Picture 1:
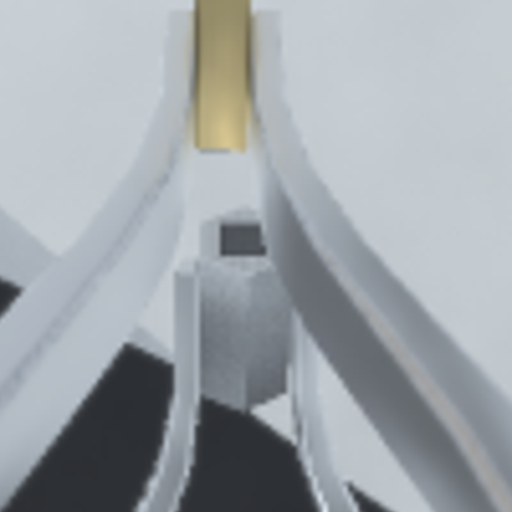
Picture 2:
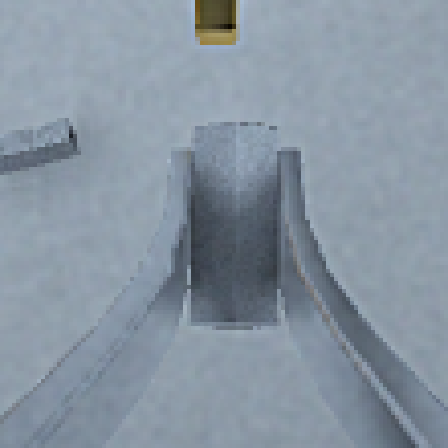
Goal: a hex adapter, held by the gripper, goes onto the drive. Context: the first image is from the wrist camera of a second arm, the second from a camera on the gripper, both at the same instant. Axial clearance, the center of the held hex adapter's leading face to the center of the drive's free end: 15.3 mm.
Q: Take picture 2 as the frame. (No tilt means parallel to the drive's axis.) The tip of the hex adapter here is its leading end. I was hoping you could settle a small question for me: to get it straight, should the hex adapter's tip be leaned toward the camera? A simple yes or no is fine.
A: No
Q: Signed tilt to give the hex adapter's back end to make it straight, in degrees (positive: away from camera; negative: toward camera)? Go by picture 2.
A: -5°
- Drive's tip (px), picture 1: x=222, y=141
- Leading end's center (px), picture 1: x=245, y=238
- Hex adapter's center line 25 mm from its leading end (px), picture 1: x=243, y=363
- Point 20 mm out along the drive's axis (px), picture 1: x=221, y=266
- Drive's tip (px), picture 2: x=216, y=37
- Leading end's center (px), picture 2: x=236, y=132
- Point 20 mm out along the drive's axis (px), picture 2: x=213, y=162
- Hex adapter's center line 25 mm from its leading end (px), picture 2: x=234, y=303
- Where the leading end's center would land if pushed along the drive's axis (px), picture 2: x=237, y=38
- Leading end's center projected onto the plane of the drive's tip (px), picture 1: x=248, y=141
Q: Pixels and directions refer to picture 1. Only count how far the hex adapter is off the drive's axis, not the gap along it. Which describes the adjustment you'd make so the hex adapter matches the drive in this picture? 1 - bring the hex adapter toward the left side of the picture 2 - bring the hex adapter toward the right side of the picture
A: 1
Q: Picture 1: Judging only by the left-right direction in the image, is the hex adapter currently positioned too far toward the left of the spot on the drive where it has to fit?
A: No
